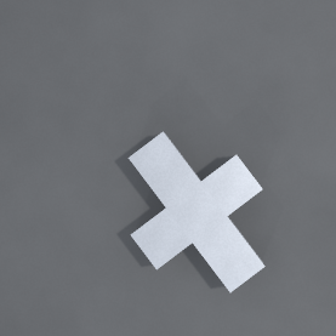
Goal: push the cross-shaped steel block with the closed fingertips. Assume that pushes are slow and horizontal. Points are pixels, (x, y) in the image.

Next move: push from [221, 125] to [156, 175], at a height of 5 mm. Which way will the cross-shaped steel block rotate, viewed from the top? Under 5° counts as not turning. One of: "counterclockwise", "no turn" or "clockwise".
counterclockwise
